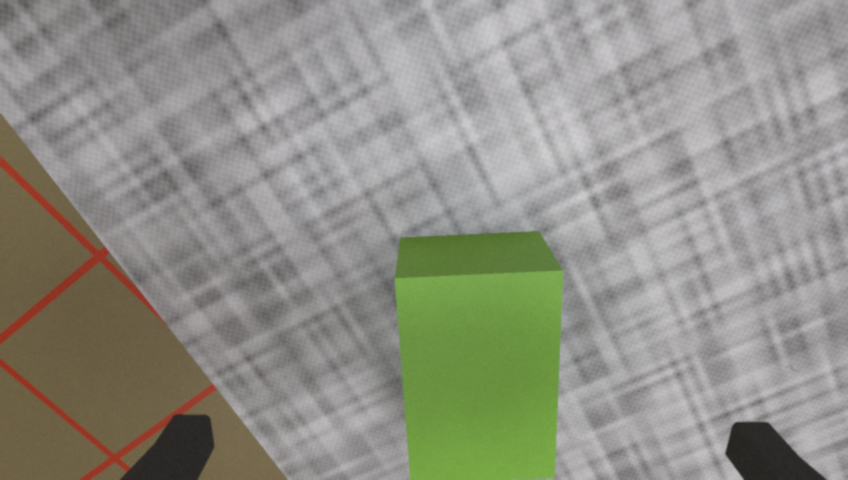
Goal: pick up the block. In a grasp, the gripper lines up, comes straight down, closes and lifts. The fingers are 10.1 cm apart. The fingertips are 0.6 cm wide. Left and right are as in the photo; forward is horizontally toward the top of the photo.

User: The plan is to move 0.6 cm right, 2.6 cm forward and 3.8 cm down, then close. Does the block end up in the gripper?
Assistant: Yes.

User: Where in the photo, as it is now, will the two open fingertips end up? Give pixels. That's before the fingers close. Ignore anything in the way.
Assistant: (279, 241) and (688, 246)

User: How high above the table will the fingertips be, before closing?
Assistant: 0.7 cm
